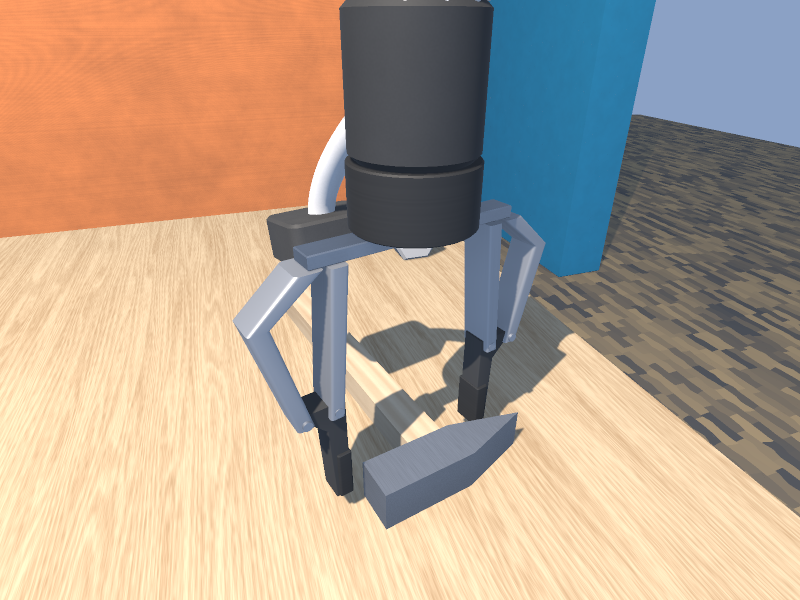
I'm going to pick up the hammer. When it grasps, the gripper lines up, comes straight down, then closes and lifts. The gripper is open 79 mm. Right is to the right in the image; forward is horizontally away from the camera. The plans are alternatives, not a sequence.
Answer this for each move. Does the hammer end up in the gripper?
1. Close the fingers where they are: Yes
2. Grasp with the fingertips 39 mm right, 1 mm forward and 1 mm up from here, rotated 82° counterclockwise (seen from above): Yes
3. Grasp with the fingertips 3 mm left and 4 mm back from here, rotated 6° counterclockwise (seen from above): Yes
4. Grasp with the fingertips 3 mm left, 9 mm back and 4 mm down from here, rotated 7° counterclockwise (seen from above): Yes
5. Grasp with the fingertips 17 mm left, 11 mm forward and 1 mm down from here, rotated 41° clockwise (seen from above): No
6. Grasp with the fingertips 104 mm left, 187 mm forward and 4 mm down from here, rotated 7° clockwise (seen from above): No
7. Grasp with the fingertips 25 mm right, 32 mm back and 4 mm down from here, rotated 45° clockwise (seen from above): No
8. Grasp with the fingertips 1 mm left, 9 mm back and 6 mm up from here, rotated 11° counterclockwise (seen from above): No
